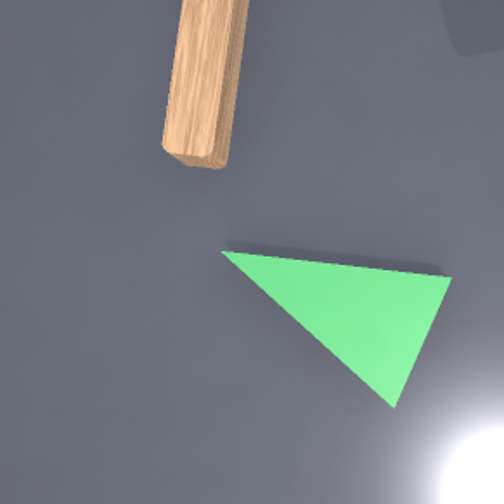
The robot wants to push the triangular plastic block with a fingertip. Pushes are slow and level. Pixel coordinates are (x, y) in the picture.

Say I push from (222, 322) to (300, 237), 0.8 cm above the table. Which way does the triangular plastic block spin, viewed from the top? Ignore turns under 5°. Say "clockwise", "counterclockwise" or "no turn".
clockwise
